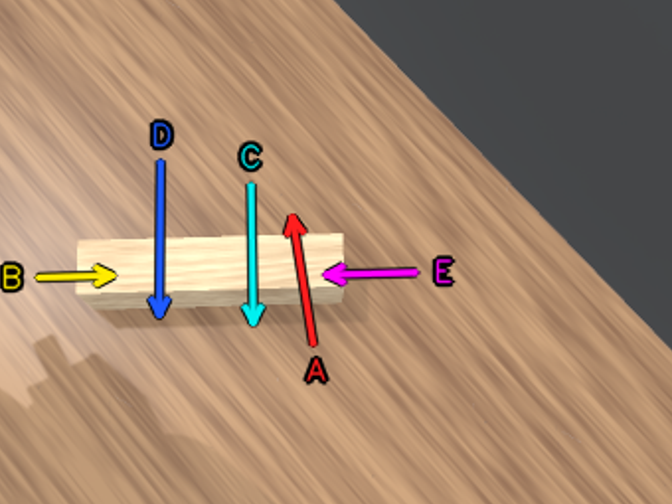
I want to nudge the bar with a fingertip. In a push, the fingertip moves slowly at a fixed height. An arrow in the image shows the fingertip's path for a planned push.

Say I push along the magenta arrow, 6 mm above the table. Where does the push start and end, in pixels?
From (415, 272) to (327, 274)

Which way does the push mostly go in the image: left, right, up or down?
left

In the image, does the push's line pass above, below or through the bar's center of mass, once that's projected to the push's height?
Through it

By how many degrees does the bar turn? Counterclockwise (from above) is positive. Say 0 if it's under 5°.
0
